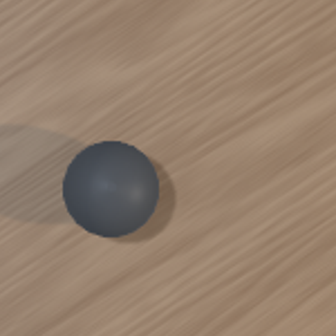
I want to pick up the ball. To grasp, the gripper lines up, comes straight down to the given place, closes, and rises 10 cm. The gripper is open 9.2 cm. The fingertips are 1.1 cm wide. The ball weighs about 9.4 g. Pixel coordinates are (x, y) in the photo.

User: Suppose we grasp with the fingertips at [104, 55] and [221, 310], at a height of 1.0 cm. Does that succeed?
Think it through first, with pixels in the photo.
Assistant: Way in: clear.
The fingers overlap it by 1.7 cm from their tips.
They only catch its edge, so the first finger pushes it aside.
Answer: No.
